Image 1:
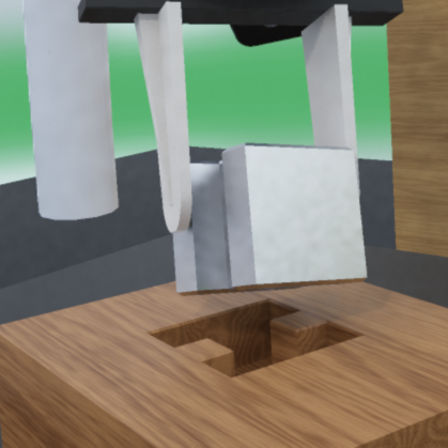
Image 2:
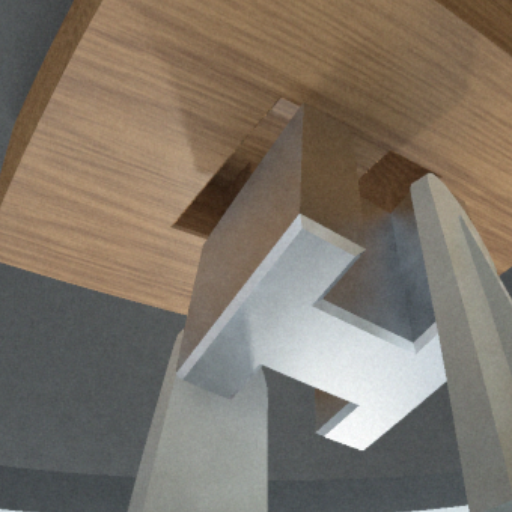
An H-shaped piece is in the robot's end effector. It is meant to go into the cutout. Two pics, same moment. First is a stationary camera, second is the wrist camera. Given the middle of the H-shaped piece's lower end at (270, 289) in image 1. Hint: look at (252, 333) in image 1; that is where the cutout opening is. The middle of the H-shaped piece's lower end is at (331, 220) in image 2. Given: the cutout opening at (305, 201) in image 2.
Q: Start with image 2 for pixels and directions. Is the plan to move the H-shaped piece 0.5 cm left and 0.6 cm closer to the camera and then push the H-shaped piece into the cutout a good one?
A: No. That move goes the wrong way. Tilt the H-shaped piece's tail end 5 degrees right and 18 degrees farther from the camera, pivoting on its leading end. Twist it 3 degrees clockwise, as seen from its tail end. Shift the H-shaped piece 0.5 cm left and 0.6 cm farther from the camera. Then guide it straight in.

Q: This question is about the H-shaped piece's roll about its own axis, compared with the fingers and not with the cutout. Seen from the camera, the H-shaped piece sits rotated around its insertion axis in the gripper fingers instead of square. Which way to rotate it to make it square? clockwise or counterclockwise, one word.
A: clockwise

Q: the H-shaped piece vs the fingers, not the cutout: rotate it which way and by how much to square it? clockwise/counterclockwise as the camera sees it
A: clockwise, 18°
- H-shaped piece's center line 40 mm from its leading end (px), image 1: (259, 158)
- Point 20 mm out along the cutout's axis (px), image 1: (248, 268)
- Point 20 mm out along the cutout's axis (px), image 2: (316, 271)
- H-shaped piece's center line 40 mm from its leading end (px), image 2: (337, 356)
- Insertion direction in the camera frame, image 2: [-0.15, -0.77, 0.62]
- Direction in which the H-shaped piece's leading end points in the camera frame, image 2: [-0.03, -0.55, 0.83]
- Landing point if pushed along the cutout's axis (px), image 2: (324, 180)
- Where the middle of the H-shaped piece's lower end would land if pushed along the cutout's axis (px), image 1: (272, 326)

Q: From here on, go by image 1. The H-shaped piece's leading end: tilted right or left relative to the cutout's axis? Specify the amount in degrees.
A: Right, 1 degree
